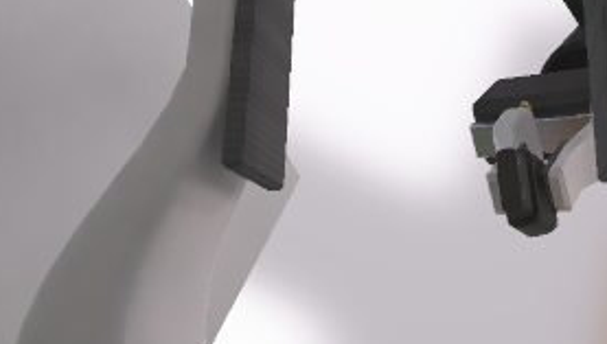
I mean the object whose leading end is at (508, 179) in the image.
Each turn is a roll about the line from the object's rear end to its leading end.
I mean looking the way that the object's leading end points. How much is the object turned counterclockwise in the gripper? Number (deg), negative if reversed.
-10
